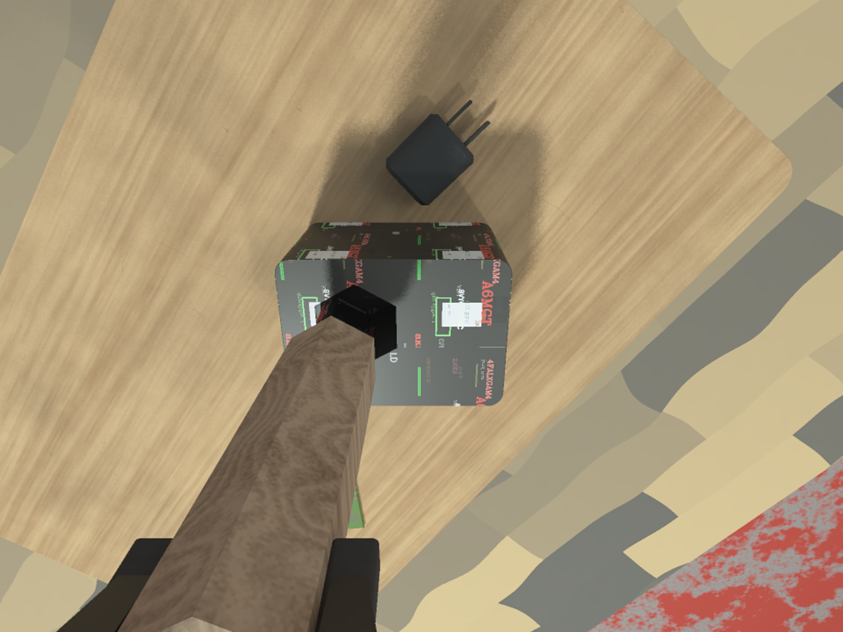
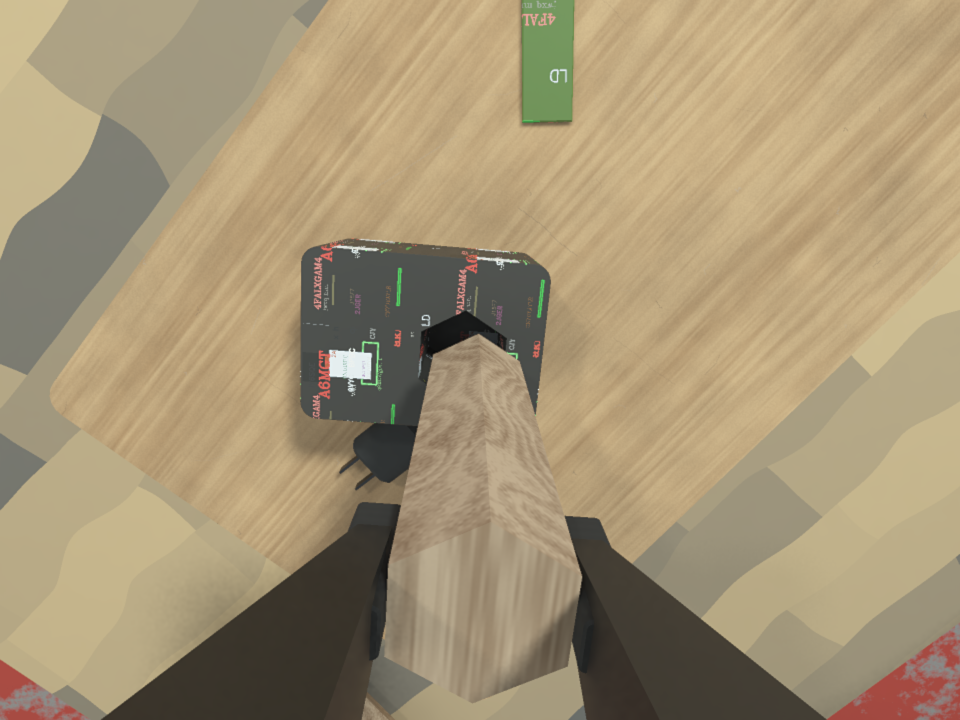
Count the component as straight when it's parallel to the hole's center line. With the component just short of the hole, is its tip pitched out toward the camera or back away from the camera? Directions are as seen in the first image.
Back away from the camera
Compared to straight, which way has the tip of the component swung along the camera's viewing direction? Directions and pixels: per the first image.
Away from the camera
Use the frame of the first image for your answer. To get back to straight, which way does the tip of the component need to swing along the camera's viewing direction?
Toward the camera
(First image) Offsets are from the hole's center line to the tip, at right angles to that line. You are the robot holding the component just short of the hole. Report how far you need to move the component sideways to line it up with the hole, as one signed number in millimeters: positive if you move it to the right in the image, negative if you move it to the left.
+5.0 mm
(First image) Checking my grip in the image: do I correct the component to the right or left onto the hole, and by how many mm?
Right, 5.0 mm
